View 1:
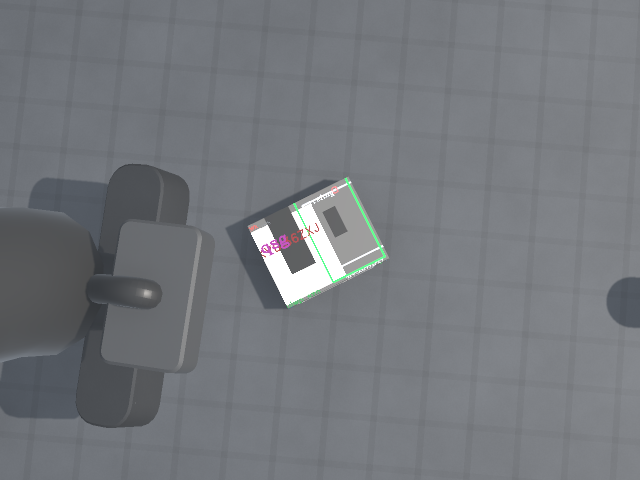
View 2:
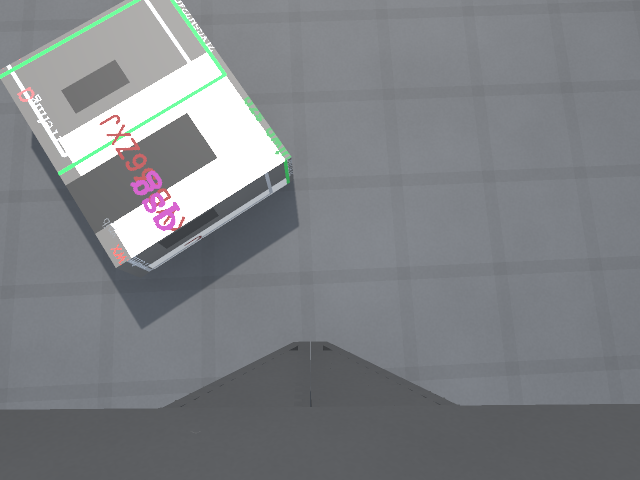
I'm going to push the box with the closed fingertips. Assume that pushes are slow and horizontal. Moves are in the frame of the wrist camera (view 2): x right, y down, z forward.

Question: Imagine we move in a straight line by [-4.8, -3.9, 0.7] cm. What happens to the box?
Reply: It slides, and turns clockwise by about 15° (seen from above).

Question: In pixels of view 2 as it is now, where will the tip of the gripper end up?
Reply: [141, 225]
